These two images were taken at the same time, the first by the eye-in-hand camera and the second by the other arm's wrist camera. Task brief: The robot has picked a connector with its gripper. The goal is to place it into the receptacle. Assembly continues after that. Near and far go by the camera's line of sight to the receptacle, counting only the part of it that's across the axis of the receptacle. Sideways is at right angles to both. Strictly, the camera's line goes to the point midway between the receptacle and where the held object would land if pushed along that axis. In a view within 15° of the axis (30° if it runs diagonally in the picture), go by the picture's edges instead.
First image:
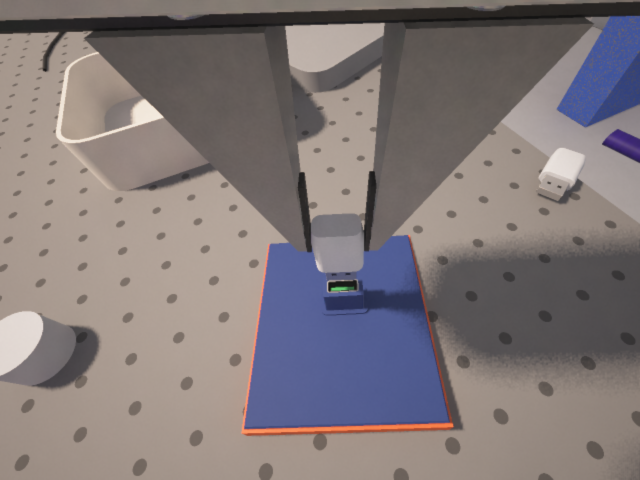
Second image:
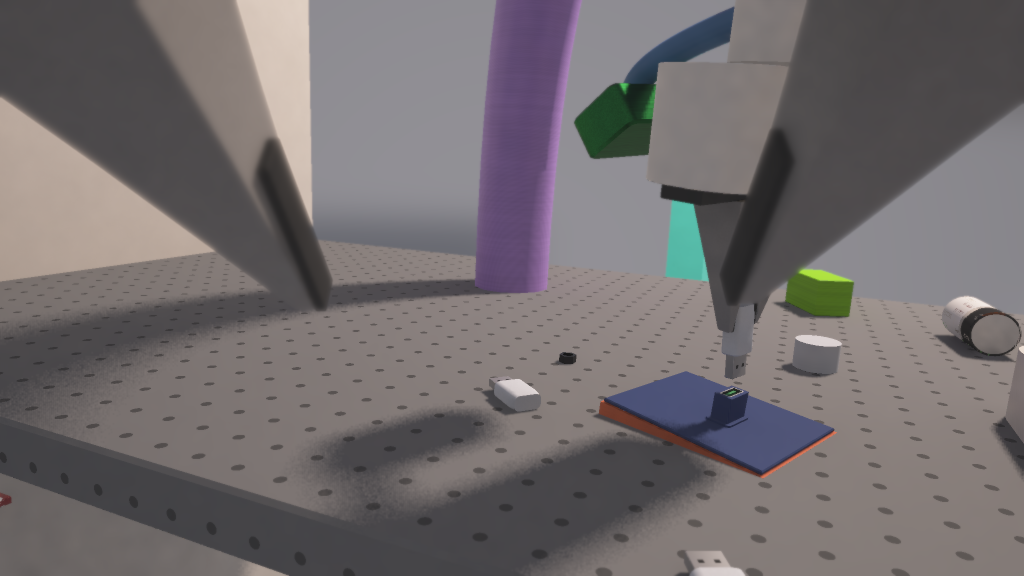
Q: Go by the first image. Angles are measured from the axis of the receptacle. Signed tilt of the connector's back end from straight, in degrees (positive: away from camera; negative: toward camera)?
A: -7°
